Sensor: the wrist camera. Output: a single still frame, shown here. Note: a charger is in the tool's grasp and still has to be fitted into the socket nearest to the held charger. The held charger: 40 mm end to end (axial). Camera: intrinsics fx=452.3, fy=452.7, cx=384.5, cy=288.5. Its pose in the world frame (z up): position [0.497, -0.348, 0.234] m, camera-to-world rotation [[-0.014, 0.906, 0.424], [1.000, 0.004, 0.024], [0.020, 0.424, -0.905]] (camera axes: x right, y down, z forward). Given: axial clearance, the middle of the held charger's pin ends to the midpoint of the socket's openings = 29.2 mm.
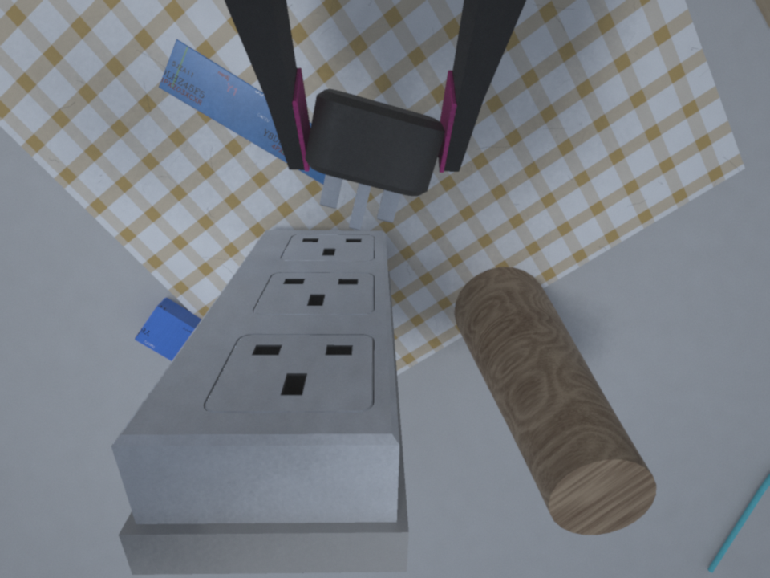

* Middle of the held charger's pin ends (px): [355, 220]
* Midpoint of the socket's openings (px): [318, 291]
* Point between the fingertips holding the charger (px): [374, 155]
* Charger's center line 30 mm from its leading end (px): [376, 135]
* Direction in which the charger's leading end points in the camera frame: [-0.25, 0.88, 0.40]
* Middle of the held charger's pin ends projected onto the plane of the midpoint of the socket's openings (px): [356, 293]
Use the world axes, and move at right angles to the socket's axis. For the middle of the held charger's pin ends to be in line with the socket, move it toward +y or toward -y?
-y
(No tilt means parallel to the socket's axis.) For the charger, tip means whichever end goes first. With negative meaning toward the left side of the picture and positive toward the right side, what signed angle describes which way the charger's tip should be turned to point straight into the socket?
+14°
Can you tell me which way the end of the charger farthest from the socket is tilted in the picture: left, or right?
Right
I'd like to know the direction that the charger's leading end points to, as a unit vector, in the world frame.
[0.97, -0.24, 0.00]
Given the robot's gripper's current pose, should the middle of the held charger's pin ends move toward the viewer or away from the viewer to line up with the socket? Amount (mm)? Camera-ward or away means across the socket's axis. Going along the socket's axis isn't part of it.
Away, 3 mm
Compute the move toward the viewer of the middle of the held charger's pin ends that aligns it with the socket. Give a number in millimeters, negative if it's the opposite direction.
-3
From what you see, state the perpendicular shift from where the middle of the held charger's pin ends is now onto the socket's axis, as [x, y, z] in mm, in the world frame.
[0.0, -14.8, -1.4]
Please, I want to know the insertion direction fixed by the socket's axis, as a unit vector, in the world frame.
[1.00, 0.00, 0.00]
